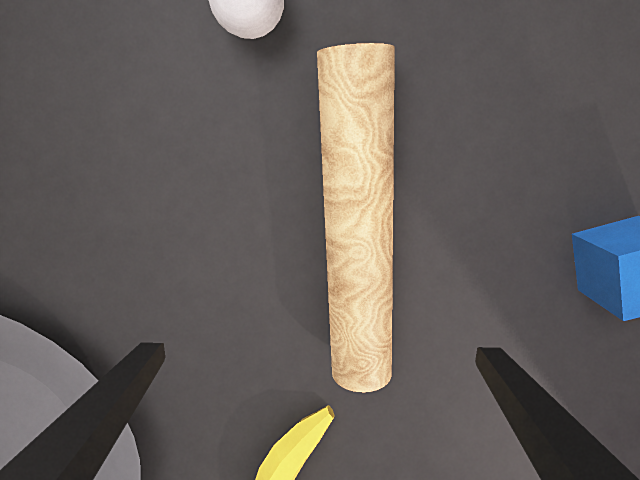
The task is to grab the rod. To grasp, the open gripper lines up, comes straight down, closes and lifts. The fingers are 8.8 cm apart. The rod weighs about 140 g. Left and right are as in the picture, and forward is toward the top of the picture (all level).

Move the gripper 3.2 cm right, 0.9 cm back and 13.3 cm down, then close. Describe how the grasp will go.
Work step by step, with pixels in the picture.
Open fingertips: (302, 238) and (444, 240)
Their height above the table: 1.2 cm
Way in: clear.
The fingers overlap it by 2.8 cm from their tips.
Width at the pads: 3.9 cm
Once gripped, the pads press on it head-on.
Weight: about 140 g
Center of mass: (358, 232), 0.7 cm horizontally from the middle of where it's gripped
The pads can hold that.
Answer: It's held firmly, and lifts cleanly.
